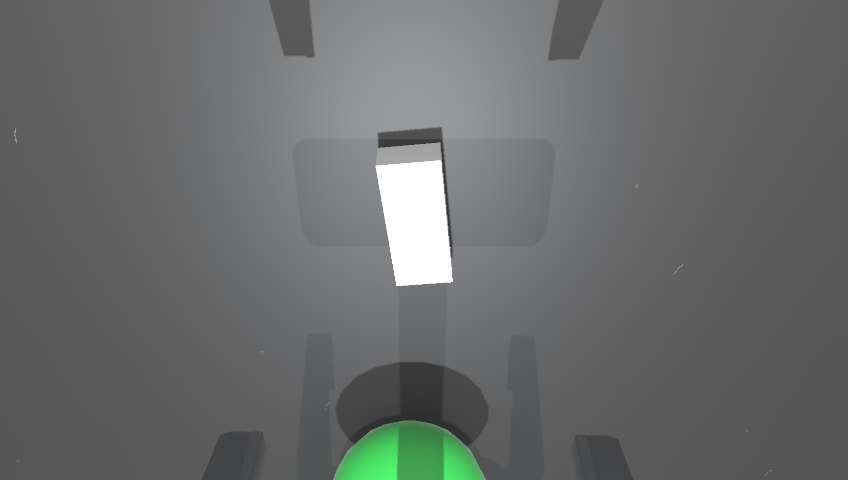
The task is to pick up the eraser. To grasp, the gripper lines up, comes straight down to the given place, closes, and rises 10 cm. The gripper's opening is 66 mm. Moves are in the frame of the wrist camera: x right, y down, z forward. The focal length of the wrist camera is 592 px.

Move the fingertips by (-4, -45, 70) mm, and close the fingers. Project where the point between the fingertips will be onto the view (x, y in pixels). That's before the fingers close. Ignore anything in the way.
(408, 235)

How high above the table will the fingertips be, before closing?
15 mm

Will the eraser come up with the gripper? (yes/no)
no
